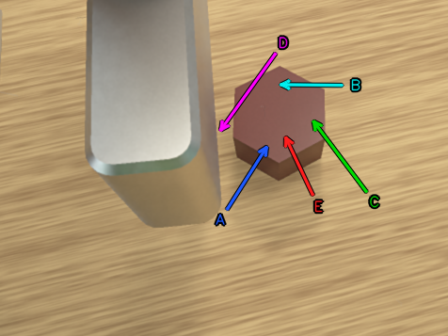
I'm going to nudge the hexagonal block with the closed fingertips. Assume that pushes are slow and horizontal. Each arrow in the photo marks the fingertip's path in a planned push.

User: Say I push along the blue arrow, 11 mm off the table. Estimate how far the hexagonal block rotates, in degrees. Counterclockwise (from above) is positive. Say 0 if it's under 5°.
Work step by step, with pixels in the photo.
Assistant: The push goes from [227, 209] to [266, 147].
In the photo, it goes mostly up.
The center of mass is at [279, 124].
The push's line passes through the center of mass.
Pushing up, through the center of mass, slides it with almost no turn.
Answer: 0
